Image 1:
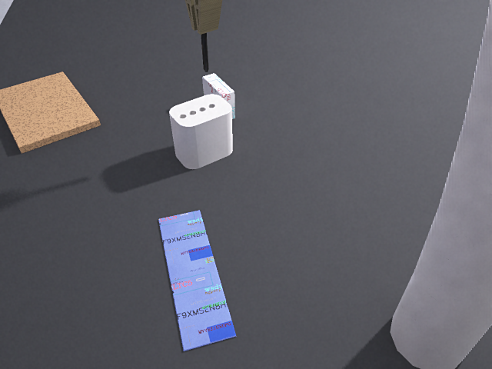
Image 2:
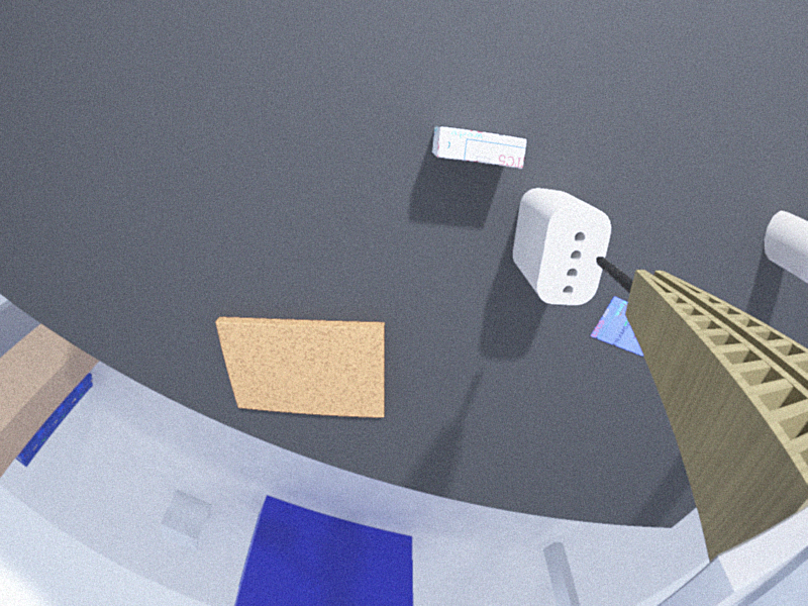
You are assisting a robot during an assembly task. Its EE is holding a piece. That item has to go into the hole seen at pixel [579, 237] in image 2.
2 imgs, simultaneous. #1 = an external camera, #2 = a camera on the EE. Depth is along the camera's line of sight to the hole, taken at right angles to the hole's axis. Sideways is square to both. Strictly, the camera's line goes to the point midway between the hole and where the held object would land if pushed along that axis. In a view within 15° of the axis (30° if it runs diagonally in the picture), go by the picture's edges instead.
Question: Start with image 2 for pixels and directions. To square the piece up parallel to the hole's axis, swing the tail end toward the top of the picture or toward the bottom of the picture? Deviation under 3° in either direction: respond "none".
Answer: none

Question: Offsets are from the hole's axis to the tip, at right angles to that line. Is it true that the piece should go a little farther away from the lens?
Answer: Yes

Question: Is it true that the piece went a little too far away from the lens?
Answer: No
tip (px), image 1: [206, 71]
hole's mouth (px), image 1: [211, 105]
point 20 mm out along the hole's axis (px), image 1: [210, 87]
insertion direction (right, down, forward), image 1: [0.00, 0.71, 0.70]
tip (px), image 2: [598, 258]
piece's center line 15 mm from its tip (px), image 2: [613, 271]
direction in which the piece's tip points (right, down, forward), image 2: [0.00, -0.45, 0.89]
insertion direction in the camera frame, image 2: [0.00, -0.45, 0.89]
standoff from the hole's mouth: 33.5 mm
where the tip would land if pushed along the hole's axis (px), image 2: [569, 236]
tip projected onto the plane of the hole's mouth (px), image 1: [208, 102]
